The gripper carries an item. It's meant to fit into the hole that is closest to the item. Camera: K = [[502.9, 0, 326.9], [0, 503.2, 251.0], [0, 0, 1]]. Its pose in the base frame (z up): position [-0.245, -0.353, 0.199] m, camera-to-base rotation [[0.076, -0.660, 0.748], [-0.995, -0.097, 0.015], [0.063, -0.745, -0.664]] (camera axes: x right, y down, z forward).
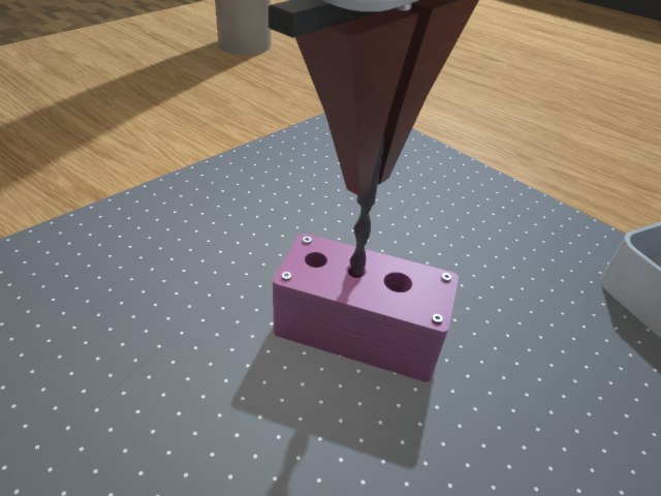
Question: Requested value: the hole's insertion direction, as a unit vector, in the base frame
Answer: [0.00, 0.00, -1.00]

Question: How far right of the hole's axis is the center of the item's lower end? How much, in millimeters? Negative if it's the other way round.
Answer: 0.0

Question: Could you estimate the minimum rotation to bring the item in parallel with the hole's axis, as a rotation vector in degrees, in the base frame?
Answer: [0, 0, 0]

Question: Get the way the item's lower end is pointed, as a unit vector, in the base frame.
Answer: [0.00, 0.00, -1.00]
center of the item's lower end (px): (356, 270)
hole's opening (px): (356, 270)
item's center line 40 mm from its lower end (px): (365, 200)
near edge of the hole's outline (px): (355, 276)
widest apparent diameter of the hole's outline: 17 px
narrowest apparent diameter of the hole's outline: 11 px
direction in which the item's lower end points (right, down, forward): [-0.06, 0.74, 0.67]

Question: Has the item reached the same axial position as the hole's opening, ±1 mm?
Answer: yes
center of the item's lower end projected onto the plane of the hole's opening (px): (356, 270)
